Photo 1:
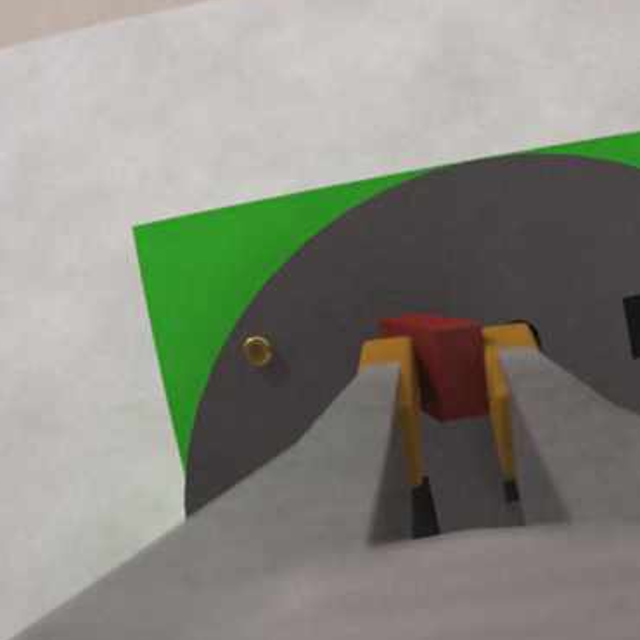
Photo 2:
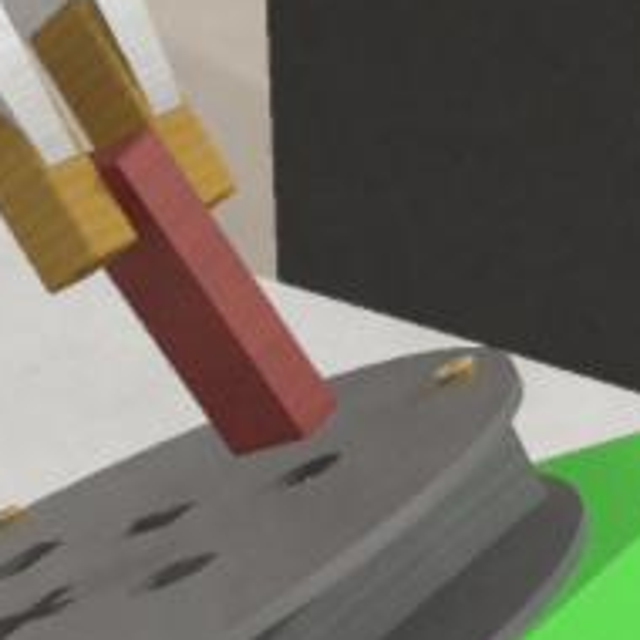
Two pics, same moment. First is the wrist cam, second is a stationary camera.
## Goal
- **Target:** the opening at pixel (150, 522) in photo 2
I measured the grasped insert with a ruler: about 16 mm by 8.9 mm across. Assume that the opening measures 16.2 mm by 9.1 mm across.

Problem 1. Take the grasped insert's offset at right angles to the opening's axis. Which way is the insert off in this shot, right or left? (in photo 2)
It's off to the right.
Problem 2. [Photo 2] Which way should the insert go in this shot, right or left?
It should go left.
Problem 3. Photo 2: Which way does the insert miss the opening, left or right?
right
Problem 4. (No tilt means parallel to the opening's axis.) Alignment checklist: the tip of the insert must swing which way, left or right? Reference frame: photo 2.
left
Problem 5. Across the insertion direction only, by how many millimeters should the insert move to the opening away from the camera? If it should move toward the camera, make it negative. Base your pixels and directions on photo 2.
+31.2 mm
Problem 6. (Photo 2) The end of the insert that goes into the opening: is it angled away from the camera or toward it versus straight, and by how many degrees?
Away from the camera, 7°
